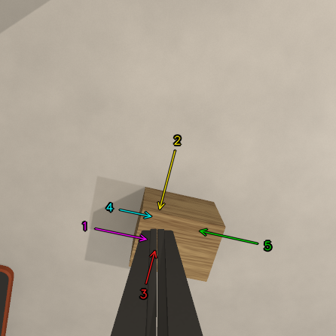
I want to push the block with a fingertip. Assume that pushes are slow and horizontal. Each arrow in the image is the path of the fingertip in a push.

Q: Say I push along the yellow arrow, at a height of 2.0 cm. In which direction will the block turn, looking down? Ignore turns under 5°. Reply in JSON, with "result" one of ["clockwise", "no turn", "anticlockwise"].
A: {"result": "anticlockwise"}
